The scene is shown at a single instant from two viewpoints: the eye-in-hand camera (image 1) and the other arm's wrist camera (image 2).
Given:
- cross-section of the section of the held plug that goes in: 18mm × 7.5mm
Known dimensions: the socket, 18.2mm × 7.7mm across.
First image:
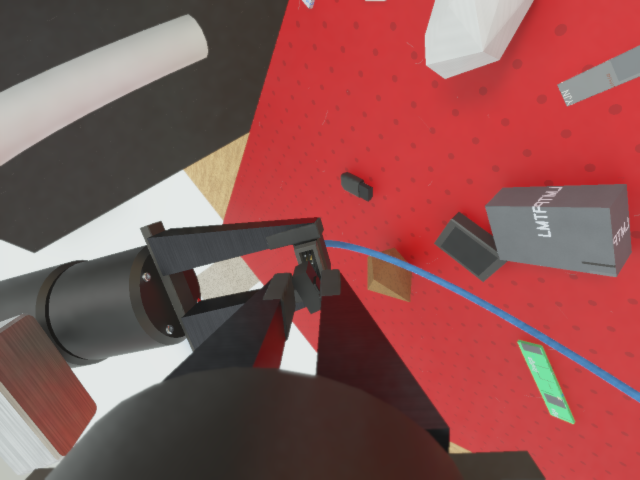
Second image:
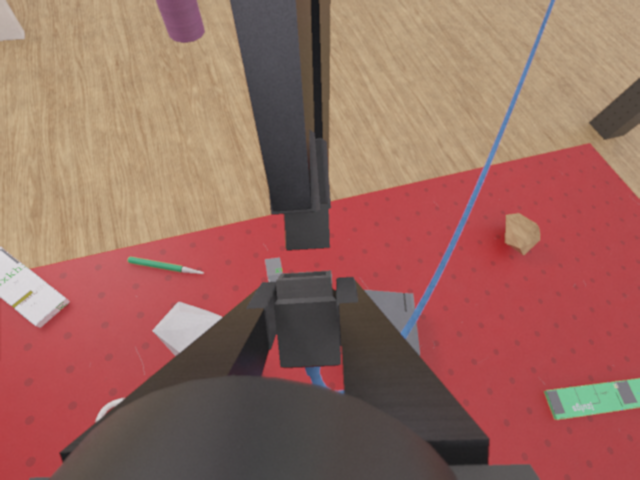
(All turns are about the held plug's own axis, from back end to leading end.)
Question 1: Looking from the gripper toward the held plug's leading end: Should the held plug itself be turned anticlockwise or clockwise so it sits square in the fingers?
clockwise

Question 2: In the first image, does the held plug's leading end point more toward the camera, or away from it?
away

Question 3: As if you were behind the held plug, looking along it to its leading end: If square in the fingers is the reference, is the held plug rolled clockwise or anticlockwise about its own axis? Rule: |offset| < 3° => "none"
anticlockwise

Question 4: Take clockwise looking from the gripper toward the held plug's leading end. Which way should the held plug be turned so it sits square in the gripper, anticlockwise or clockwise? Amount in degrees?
clockwise, 23°
